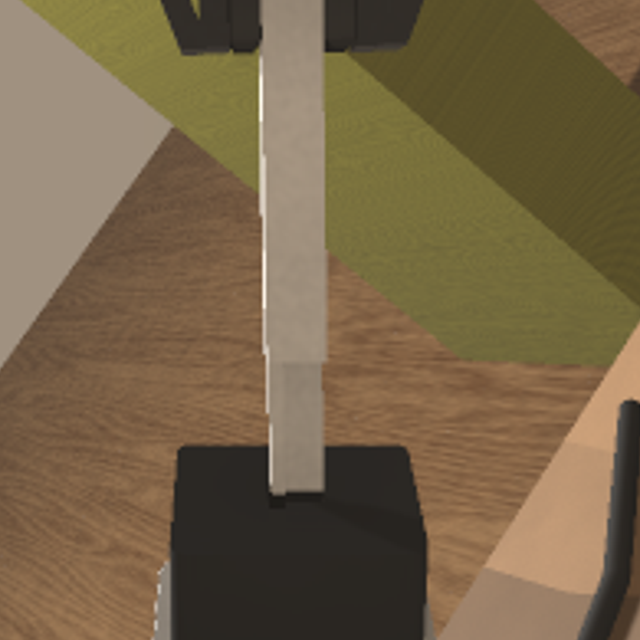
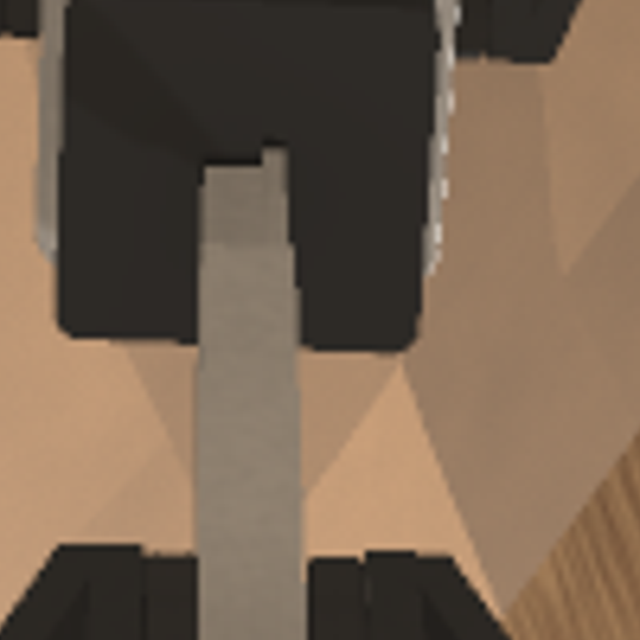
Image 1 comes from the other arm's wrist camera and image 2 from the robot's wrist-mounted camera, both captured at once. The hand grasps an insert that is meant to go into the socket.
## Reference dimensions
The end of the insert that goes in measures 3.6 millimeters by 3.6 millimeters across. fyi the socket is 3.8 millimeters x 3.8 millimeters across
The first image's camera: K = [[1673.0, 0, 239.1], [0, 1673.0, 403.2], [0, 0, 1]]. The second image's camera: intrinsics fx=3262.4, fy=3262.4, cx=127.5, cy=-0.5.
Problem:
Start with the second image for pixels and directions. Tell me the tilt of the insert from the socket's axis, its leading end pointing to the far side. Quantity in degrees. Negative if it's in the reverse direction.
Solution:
-15.1
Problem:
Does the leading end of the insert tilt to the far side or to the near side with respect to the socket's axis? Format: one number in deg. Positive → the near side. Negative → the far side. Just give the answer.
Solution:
15.1
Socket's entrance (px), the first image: [295, 495]
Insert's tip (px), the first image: [296, 488]
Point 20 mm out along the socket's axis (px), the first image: [300, 217]
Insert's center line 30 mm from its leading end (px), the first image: [290, 43]
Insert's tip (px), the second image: [243, 181]
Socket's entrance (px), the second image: [244, 177]
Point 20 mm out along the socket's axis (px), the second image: [244, 364]
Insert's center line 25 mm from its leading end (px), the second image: [247, 567]
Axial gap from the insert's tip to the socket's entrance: 0.6 mm
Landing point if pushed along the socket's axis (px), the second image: [243, 176]
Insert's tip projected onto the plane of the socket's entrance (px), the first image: [296, 495]
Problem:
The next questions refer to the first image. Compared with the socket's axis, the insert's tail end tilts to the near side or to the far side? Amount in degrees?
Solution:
Far side, 15.1°
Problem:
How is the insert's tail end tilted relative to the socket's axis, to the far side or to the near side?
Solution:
Far side
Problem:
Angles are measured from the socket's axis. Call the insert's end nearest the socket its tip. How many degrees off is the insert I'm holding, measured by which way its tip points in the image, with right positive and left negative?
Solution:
1.7°
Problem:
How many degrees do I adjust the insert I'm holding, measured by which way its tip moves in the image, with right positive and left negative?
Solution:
-1.7°
